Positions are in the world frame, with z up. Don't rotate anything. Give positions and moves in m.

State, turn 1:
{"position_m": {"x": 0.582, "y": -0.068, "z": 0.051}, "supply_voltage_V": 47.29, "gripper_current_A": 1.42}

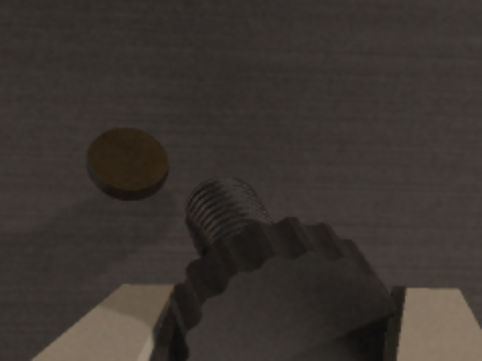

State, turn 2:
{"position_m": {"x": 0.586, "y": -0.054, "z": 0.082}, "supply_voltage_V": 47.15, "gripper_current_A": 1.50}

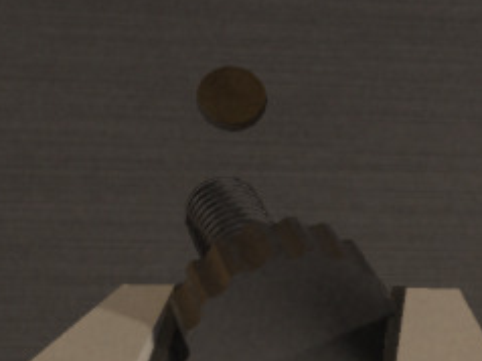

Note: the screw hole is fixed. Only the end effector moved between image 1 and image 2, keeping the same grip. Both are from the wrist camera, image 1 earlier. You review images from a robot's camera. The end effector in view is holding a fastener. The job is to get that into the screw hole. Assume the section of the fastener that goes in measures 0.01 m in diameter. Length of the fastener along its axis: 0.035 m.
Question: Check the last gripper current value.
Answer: 1.50 A

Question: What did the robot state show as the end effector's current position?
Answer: {"x": 0.586, "y": -0.054, "z": 0.082}

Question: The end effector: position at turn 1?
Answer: {"x": 0.582, "y": -0.068, "z": 0.051}
